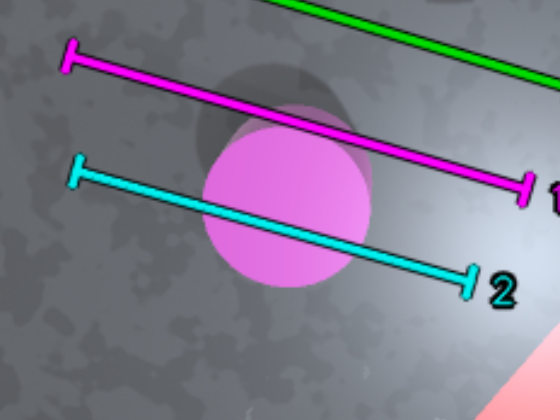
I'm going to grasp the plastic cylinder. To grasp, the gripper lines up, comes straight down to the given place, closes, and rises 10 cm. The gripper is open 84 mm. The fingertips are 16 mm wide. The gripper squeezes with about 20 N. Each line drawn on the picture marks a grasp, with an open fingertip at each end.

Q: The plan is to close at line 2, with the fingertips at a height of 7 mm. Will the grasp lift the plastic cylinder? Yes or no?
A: Yes
